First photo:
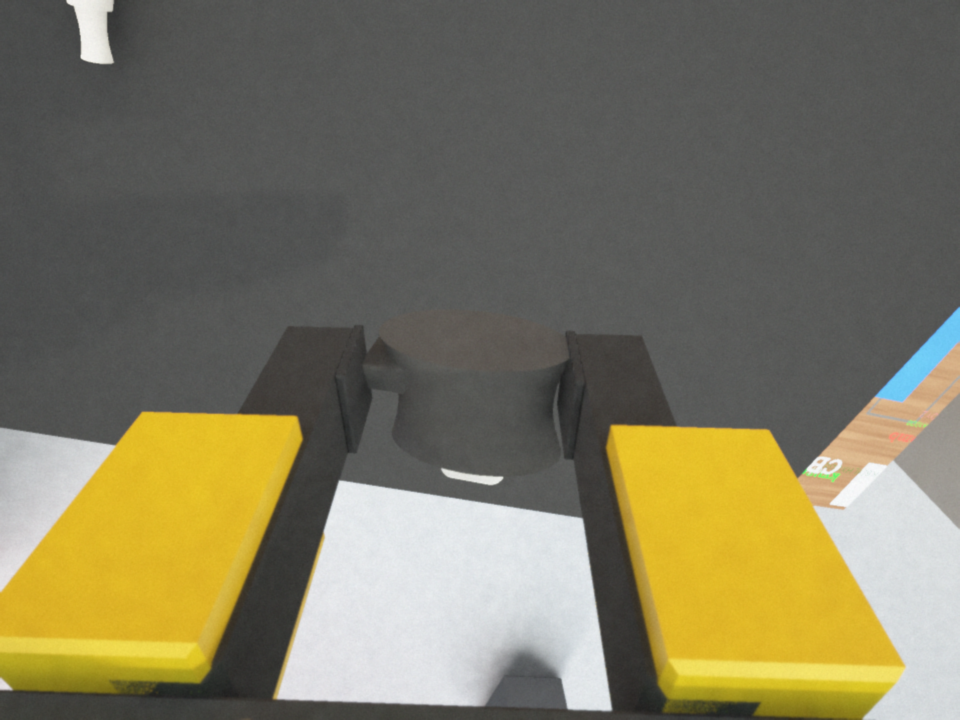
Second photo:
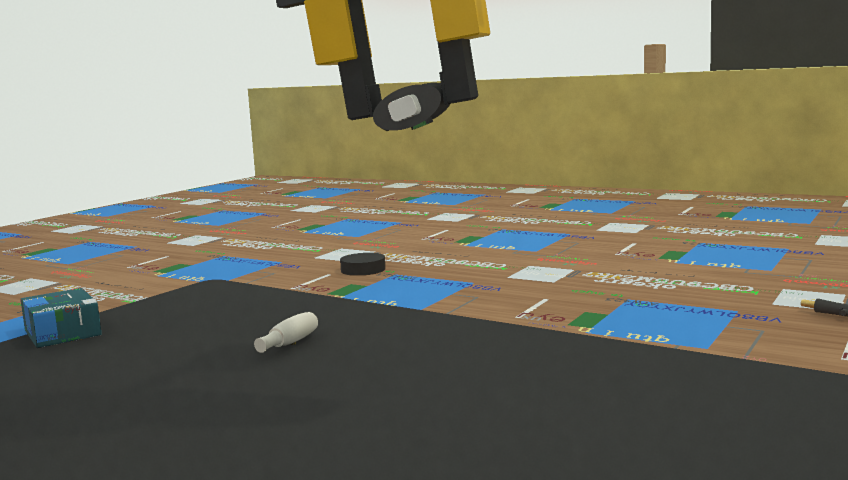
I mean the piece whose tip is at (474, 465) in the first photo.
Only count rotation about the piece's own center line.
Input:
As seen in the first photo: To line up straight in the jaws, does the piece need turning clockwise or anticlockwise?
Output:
Anticlockwise
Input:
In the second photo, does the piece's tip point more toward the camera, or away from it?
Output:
Toward
